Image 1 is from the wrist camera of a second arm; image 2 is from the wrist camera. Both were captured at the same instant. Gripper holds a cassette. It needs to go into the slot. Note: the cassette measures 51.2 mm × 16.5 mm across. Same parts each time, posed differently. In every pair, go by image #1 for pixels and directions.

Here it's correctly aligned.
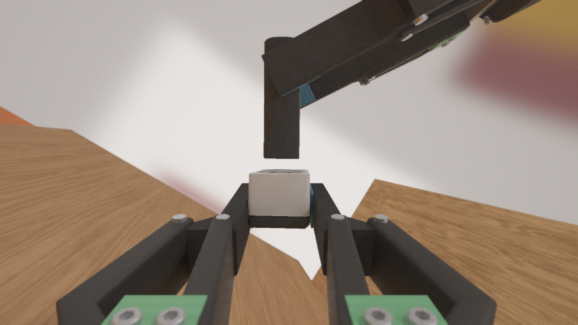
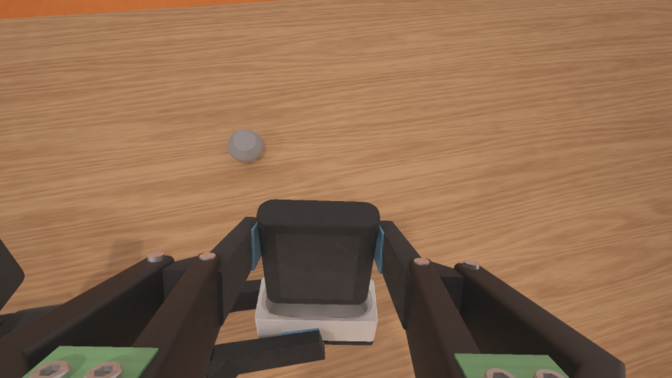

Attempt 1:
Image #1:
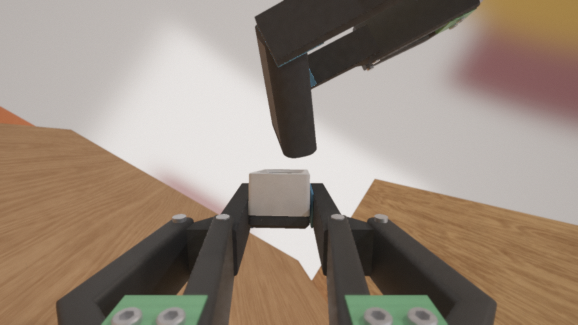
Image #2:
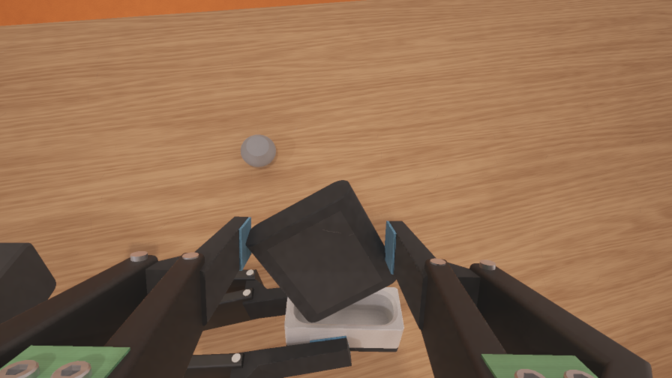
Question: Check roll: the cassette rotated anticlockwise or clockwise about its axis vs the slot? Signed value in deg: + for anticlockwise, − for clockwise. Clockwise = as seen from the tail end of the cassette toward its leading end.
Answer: 11

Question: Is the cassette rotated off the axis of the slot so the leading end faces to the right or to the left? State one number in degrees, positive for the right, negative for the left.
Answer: 8

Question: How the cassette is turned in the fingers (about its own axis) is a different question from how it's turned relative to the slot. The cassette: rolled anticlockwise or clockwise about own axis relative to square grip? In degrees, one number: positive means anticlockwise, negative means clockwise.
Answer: 9

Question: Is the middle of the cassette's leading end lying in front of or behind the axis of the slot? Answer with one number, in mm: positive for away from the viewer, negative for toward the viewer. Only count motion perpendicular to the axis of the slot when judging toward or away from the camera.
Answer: 2
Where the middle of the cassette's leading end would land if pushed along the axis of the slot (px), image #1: (291, 170)
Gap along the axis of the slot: 18 mm

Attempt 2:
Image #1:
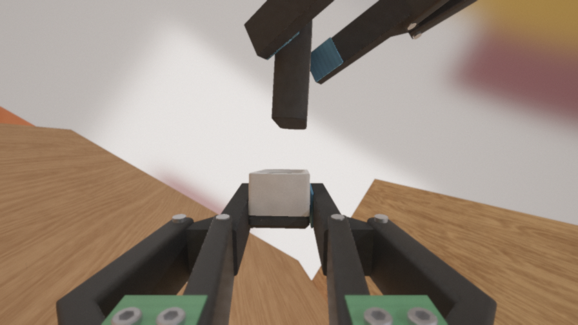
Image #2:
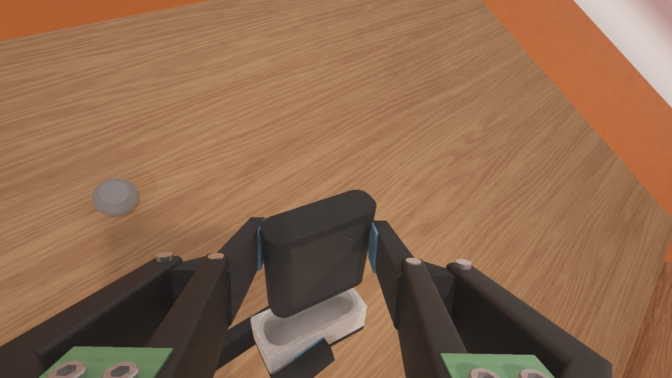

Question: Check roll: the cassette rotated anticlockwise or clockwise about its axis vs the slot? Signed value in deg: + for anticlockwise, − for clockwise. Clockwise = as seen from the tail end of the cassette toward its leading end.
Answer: -1

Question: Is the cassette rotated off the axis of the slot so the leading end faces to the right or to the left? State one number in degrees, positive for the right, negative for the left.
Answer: -3

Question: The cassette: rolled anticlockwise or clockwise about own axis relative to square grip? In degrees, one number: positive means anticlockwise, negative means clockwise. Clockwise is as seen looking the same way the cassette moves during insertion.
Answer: 29

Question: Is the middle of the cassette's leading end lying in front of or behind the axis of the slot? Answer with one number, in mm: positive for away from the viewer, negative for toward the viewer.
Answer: 2
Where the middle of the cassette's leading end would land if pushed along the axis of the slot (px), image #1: (290, 170)
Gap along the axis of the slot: 24 mm

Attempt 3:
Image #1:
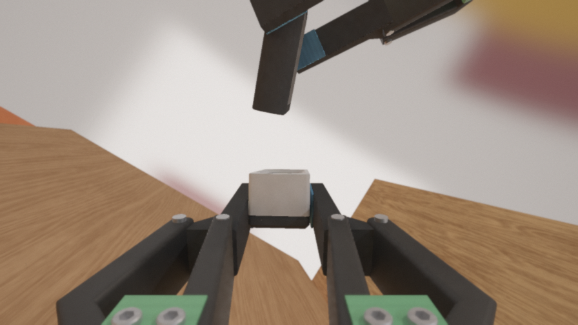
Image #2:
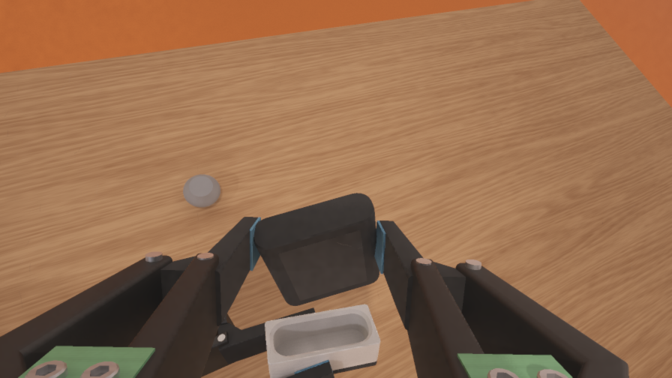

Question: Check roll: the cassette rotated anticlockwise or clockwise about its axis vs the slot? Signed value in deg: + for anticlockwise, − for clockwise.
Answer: 1

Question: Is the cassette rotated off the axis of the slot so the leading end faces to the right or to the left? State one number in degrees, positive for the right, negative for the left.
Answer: -10

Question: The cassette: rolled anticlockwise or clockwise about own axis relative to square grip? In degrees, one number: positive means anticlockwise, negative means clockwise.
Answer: 14

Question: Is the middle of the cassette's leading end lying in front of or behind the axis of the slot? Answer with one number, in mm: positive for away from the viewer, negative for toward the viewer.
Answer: 7
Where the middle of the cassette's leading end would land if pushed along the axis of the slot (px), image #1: (272, 170)
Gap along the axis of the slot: 33 mm
